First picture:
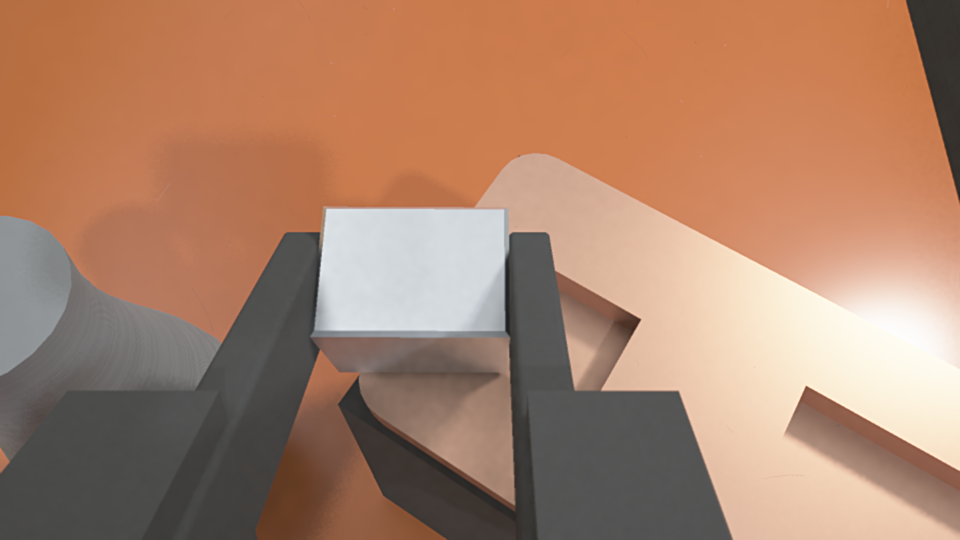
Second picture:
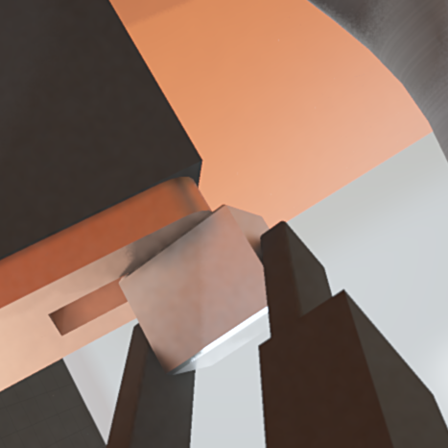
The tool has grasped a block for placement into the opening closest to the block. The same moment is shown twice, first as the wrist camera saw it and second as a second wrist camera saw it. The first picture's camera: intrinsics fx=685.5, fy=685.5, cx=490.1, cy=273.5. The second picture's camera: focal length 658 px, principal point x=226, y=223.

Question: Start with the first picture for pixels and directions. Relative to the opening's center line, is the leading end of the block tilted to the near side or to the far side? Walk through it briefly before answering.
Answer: Leading end at x=424, y=316
20 mm back along its center line: x=416, y=281
If it were straight, that would be at x=416, y=278
The difference has a component of 3.7 px to the near side
At about 5.0 px/mm, that's 3.7 / 5.0 = 0.7 mm
Its back end leans asin(0.7 / 20) = 2° that way, so its leading end points to the far side
Answer: far side
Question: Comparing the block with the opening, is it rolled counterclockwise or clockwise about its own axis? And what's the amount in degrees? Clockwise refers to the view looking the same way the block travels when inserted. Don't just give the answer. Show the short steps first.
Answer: Across its leading end, its midline runs from x=348, y=315 to x=500, y=316
Matched to the opening, that would run from x=363, y=278 to x=489, y=355
So it's rolled about 32° counterclockwise
Answer: 32 deg counterclockwise
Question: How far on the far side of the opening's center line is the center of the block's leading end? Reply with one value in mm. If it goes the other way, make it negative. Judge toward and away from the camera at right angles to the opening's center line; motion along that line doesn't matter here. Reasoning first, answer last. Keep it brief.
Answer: The first picture: leading end at x=424, y=316, opening at x=538, y=326
The second picture: leading end at x=191, y=245, opening at x=117, y=293
Let g be the gap along the axis, d the offset away from the first picture's camera, and s the offset to the right in the first picture
s ≈ -24.0 mm
In the first picture it looks -3.1 mm out along the axis: 0.34 g + 0.91 d + 0.23 s = -3.1
In the second picture it looks -1.8 mm out along the axis: 0.97 g + 0.22 d + 0.12 s = -1.8
Solving: g = 0.6 mm, d = 2.5 mm
Answer: 2.5
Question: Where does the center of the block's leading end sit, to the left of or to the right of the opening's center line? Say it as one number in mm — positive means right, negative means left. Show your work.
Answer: Leading end at x=424, y=316, opening at x=538, y=326
Gap along the axis ≈ 0.6 mm
Pushed straight in, it lands at x=425, y=317
Its miss has a component of 113.7 px left
Scale that way ≈ 4.74 px/mm
Offset = 113.7 / 4.74 = 24.0 mm
Answer: -24.0
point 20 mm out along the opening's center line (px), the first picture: x=546, y=289
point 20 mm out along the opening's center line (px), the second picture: x=153, y=360
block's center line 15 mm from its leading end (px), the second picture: x=219, y=295
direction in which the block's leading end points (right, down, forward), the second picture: [-0.49, -0.82, 0.30]
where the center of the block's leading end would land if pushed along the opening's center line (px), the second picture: x=190, y=243
